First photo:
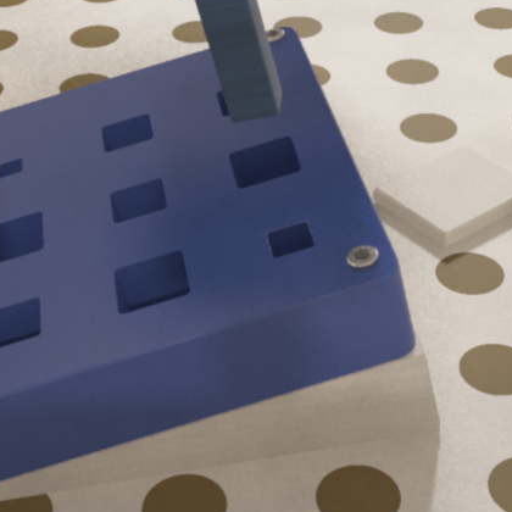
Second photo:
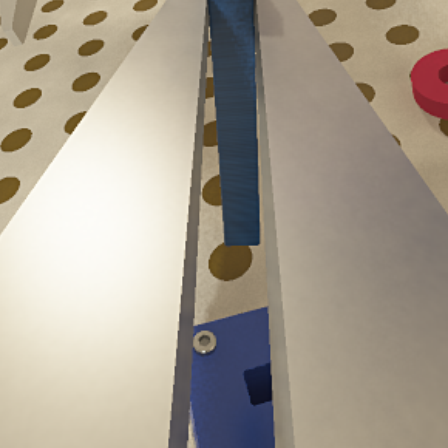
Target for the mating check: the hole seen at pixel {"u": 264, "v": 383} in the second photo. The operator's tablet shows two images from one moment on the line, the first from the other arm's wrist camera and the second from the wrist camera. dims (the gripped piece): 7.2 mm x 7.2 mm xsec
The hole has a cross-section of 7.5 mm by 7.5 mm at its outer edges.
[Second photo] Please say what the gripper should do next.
Roll the gripped piece 14° counterclockwise, as seen from its back end. Shift the gripped piece 3.1 mm right and 10.4 mm towards the camera. Then push it straight in.
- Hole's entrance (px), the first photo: (290, 239)
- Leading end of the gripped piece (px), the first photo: (257, 106)
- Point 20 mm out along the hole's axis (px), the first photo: (263, 145)
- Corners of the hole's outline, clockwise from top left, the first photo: (265, 232), (306, 220), (315, 245), (273, 258)
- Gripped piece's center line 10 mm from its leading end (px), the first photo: (240, 47)
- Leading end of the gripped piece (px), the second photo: (242, 230)
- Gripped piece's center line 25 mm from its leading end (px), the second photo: (237, 136)
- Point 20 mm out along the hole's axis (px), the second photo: (261, 322)
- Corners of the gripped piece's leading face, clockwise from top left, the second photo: (224, 217), (259, 216), (260, 245), (224, 246)
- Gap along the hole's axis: 34.0 mm
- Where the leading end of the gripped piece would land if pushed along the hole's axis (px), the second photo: (247, 336)
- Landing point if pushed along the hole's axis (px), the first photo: (305, 276)
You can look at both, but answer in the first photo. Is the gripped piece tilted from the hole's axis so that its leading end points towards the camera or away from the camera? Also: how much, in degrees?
Towards, 1°
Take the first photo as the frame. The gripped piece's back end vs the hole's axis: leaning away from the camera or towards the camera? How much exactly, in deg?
Away, 1°
